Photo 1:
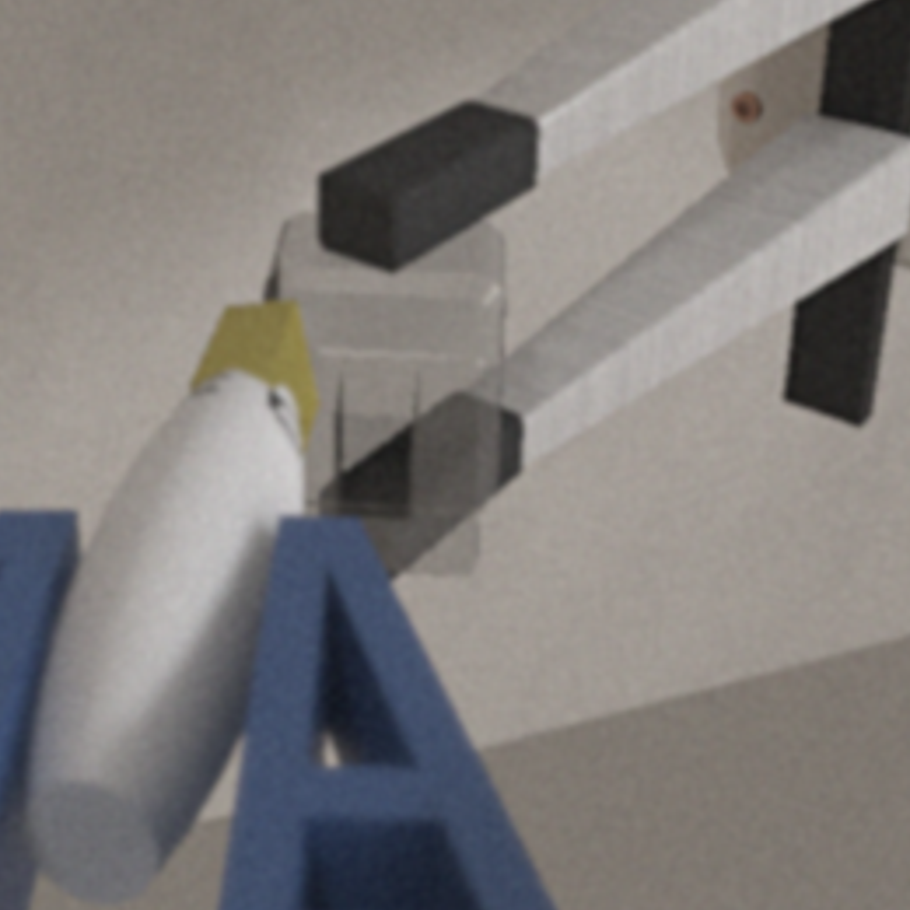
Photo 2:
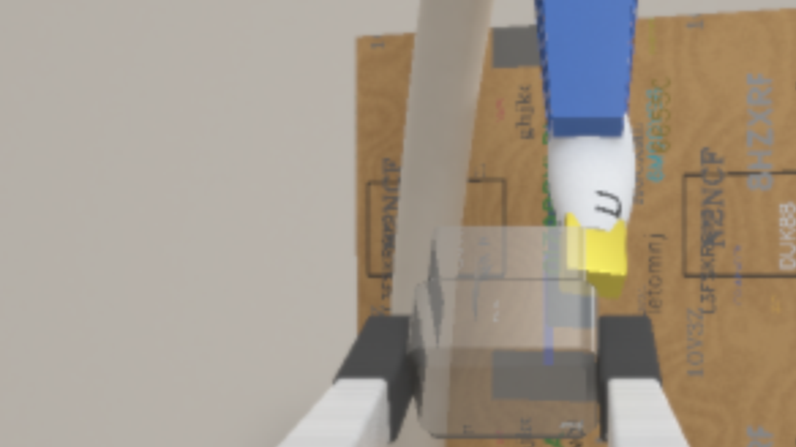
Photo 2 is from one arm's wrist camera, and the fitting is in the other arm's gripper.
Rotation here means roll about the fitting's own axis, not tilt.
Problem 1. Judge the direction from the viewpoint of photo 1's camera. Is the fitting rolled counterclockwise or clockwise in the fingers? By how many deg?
10 degrees counterclockwise
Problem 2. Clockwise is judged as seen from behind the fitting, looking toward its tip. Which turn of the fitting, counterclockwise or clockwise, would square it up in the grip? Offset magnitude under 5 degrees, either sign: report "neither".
clockwise
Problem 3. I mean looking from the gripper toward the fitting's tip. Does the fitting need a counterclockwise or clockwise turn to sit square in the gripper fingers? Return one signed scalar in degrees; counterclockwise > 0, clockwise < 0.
-10
